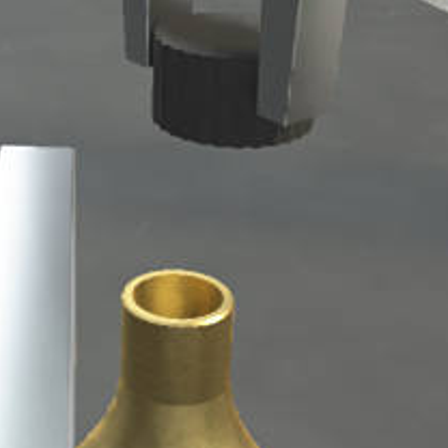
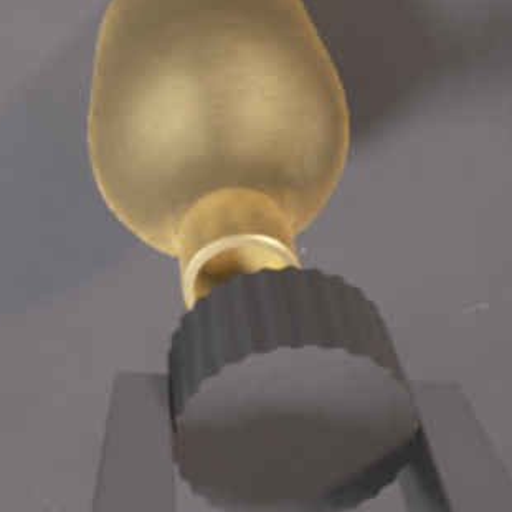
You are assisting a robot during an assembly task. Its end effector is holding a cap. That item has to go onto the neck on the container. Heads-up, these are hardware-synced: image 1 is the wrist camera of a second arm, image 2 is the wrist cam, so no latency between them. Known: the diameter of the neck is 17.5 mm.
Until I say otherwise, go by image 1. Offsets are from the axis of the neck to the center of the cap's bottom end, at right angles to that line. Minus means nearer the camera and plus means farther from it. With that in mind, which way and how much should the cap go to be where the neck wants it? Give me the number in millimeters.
-6 mm
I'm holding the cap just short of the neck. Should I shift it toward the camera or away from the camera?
I should shift it toward the camera.
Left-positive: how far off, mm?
-7 mm
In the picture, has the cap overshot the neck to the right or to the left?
It has overshot to the right.
